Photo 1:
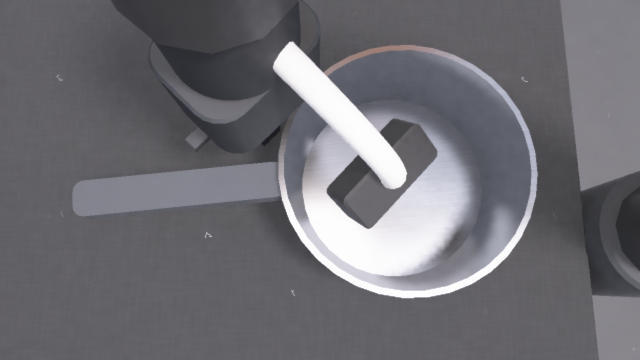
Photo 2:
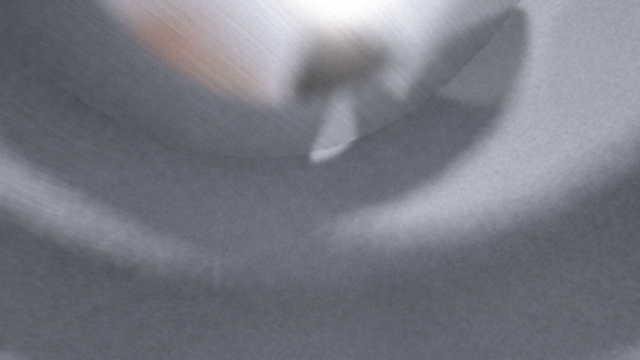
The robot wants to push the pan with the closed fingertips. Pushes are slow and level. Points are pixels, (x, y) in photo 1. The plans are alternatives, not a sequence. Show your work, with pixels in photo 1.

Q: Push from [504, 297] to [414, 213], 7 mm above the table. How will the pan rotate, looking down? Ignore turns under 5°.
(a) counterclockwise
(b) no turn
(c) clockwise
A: Center of mass: [386, 179]
The line of the push goes through the center of mass.
That leaves almost no lever to turn it.
Answer: b

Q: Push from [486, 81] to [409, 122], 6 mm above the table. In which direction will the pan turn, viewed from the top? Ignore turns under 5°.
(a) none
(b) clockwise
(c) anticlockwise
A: Center of mass: [386, 179]
Looking along the push, its line passes 31 mm right of the center of mass.
Pushing on the right turns it counterclockwise.
Answer: c
